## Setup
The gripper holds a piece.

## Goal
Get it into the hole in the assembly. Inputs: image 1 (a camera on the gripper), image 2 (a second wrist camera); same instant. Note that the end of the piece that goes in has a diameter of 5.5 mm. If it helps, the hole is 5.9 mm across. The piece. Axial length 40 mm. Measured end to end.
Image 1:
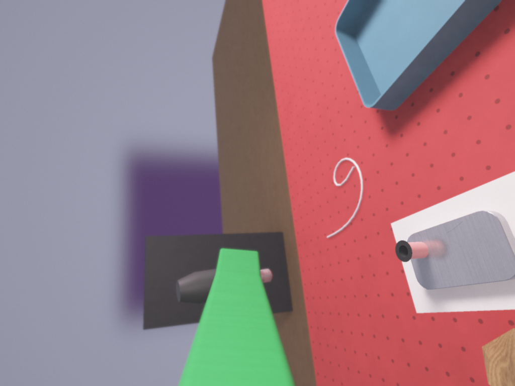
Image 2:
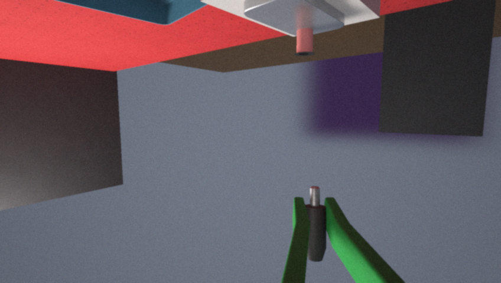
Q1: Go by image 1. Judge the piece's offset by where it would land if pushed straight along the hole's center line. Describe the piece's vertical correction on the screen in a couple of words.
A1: Move it up

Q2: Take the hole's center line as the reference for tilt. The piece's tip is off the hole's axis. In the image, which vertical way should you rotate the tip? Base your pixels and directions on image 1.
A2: Down

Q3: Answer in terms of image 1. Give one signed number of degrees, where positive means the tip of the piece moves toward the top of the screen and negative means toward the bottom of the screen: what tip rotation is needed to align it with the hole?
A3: -4

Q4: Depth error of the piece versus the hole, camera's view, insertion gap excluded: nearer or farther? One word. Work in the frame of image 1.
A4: farther

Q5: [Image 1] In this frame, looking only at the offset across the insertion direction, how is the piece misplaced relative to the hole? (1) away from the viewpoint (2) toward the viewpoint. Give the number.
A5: 1

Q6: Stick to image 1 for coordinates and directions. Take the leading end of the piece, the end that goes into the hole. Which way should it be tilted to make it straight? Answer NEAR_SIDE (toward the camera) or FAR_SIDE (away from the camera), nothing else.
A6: NEAR_SIDE

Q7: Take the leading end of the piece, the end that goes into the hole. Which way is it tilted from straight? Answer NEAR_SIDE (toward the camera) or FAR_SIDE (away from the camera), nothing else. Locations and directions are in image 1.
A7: FAR_SIDE
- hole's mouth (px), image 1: (403, 251)
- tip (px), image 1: (270, 274)
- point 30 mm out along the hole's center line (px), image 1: (354, 254)
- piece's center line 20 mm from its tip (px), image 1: (227, 282)
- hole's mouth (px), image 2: (304, 53)
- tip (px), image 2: (314, 186)
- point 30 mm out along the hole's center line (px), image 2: (303, 110)
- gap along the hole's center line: 72.7 mm
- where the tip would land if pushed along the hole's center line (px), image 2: (318, 53)
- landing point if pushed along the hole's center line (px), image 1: (400, 264)
